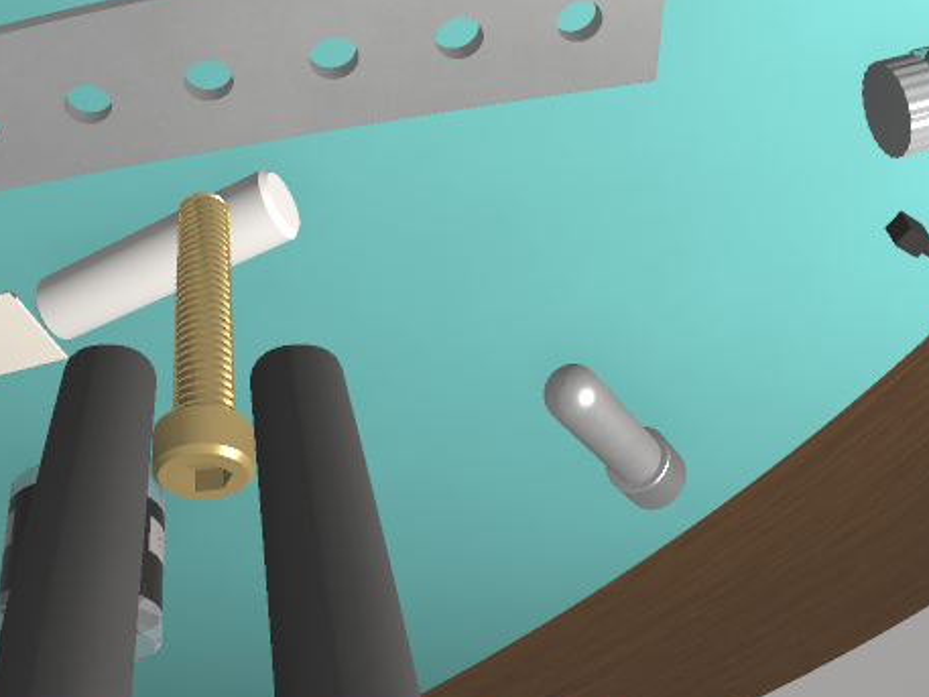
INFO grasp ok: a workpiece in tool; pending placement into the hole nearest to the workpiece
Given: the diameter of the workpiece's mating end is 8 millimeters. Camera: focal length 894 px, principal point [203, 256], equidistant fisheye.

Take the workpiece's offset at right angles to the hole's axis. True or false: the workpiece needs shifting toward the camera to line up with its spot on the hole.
False
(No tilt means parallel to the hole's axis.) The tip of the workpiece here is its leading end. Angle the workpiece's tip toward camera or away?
toward
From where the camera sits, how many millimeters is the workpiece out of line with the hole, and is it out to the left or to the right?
0.9 mm, to the left
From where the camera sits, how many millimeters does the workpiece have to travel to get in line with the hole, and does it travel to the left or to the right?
0.9 mm, to the right
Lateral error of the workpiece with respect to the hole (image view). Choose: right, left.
Left
